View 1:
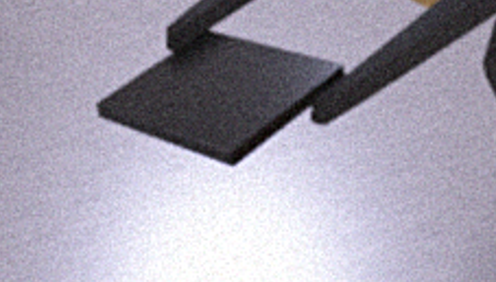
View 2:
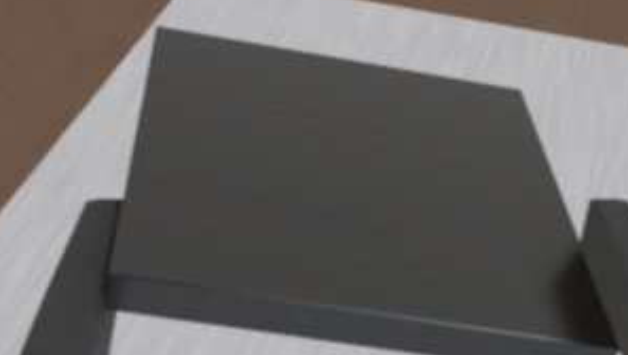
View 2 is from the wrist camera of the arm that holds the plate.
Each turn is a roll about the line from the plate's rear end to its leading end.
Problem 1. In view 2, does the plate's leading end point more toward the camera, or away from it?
Away
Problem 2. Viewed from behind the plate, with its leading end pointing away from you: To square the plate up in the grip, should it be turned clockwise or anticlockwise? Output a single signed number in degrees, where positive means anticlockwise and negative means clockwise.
11
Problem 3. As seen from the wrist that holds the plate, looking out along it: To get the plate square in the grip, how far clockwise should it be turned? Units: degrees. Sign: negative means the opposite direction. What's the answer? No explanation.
-11
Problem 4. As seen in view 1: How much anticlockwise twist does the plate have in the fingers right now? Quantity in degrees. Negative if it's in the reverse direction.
11
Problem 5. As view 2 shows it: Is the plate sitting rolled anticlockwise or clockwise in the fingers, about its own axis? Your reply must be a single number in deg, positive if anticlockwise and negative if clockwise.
-11
